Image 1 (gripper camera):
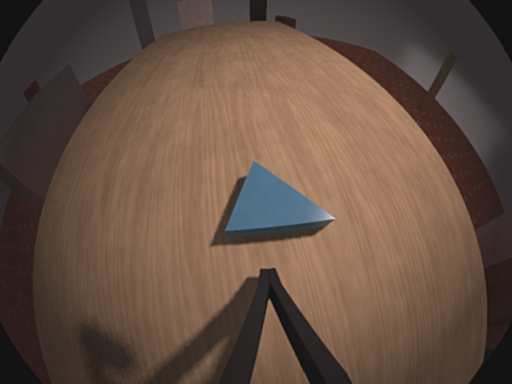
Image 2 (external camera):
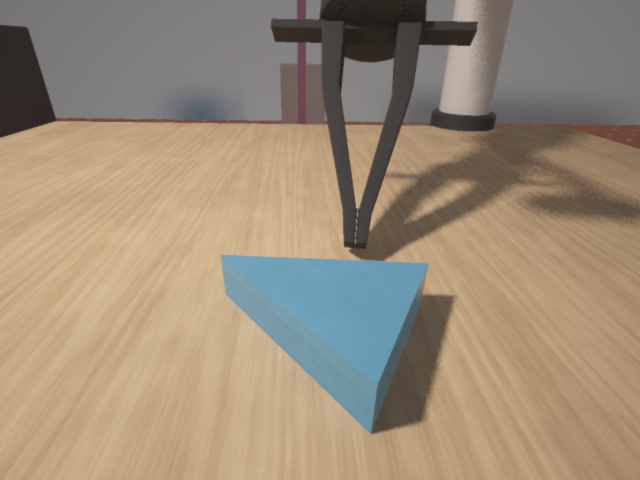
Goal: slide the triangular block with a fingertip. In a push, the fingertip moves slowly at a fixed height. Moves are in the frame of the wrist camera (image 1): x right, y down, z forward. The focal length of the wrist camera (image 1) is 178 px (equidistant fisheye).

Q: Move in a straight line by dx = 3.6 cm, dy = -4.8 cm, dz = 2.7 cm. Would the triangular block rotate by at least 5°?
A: Yes.

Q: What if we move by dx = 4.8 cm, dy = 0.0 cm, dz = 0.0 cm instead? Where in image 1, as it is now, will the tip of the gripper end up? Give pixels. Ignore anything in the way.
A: (328, 272)

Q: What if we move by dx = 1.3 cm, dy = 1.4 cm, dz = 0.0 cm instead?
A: (283, 291)

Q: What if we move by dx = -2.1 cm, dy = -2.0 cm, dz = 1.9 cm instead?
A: (241, 244)
